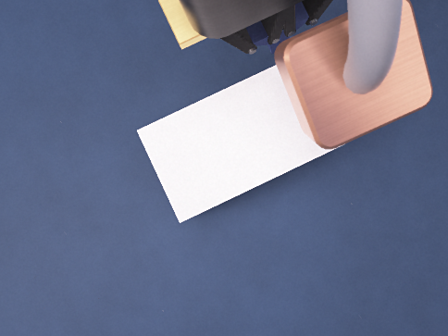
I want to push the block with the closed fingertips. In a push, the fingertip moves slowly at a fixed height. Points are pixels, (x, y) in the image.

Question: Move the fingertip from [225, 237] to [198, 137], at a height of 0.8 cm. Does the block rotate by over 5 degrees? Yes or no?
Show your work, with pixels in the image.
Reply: In the image, it goes mostly up.
The center of mass is at [244, 140].
The push's line passes left of the center of mass.
Pushing up, left of the center of mass, turns it clockwise.
Answer: Yes
